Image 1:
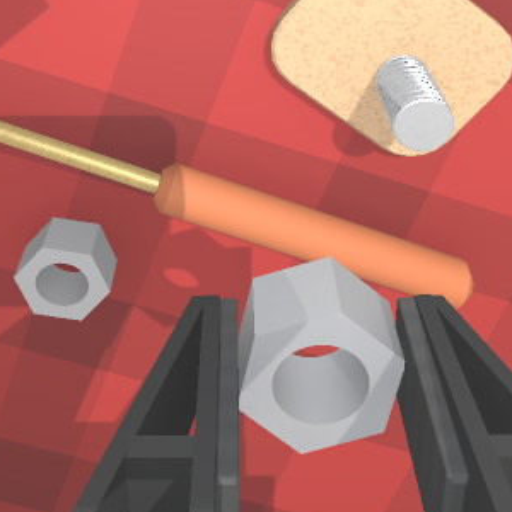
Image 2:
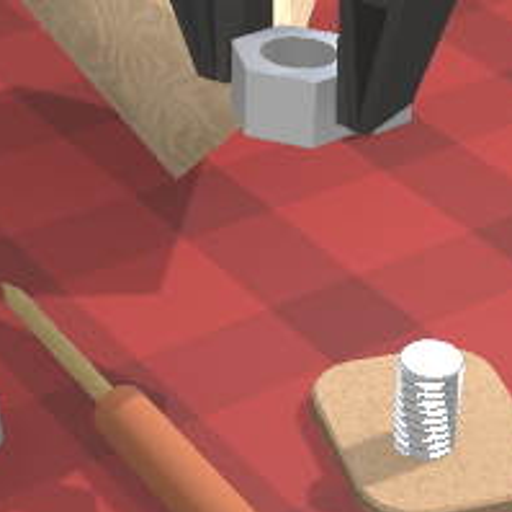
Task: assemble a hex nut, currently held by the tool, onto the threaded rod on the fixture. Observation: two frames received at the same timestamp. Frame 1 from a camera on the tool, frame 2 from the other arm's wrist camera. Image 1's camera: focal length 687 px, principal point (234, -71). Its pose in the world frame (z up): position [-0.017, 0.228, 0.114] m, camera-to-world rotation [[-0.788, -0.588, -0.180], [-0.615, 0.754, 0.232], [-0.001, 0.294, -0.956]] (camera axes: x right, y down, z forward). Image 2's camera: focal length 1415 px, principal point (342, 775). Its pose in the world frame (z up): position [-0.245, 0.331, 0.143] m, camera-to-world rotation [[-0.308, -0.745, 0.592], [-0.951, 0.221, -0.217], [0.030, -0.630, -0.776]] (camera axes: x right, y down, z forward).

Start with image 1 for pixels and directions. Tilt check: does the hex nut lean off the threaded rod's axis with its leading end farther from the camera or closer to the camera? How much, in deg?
farther, 3 degrees

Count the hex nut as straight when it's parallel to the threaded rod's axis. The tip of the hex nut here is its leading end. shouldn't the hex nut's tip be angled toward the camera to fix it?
yes

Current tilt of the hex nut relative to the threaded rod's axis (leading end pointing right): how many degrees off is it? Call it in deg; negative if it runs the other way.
-1

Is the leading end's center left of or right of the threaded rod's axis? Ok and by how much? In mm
left, 22 mm

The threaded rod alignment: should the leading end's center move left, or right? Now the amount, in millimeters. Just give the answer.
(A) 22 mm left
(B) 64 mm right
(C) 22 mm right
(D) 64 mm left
C
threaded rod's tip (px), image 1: (424, 126)
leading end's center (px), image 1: (311, 321)
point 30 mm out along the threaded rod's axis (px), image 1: (492, 272)
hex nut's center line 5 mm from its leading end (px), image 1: (316, 357)
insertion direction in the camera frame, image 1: [0.00, -0.29, 0.96]
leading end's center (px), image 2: (296, 118)
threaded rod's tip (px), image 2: (431, 357)
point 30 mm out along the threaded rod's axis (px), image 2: (449, 162)
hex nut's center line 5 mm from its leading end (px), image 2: (297, 80)
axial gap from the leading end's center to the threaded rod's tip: 32 mm
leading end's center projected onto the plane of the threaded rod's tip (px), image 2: (295, 326)
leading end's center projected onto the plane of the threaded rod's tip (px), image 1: (290, 156)

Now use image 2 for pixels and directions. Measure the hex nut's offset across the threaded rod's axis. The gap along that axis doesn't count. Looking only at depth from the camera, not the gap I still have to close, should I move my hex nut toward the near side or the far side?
Toward the near side.

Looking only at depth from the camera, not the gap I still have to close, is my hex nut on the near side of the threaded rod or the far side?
It's on the far side.
